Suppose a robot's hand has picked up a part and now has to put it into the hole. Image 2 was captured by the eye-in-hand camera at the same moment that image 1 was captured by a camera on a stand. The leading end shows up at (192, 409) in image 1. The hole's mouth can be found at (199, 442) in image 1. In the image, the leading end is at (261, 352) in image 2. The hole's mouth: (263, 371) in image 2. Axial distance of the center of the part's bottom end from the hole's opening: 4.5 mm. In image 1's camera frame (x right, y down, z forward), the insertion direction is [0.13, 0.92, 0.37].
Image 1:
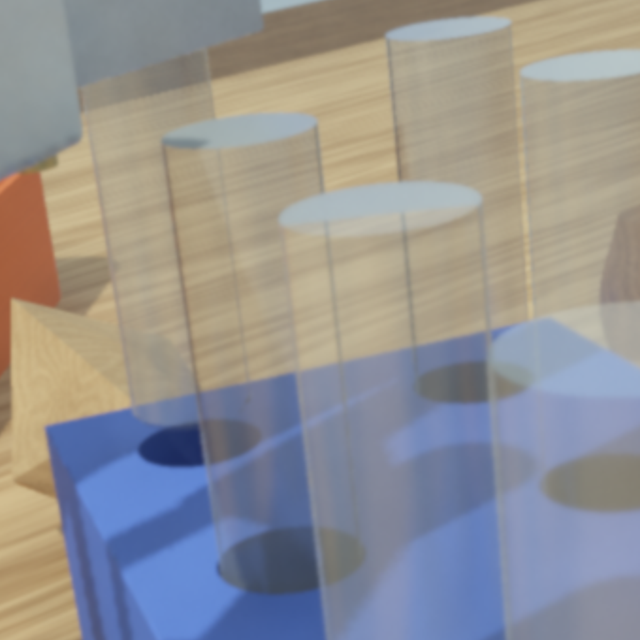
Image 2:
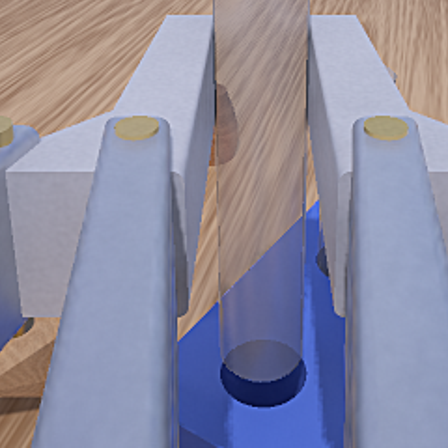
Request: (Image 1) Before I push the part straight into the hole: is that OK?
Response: Yes. It's lined up and straight, so push it straight in.
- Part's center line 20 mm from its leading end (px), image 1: (171, 259)
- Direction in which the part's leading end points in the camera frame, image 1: [0.13, 0.92, 0.37]
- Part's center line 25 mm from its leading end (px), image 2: (261, 236)
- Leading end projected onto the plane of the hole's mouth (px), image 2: (261, 371)
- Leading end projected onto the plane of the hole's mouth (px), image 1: (197, 442)

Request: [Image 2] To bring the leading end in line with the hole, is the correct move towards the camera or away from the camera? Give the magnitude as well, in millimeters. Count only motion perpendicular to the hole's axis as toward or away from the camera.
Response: 0 mm
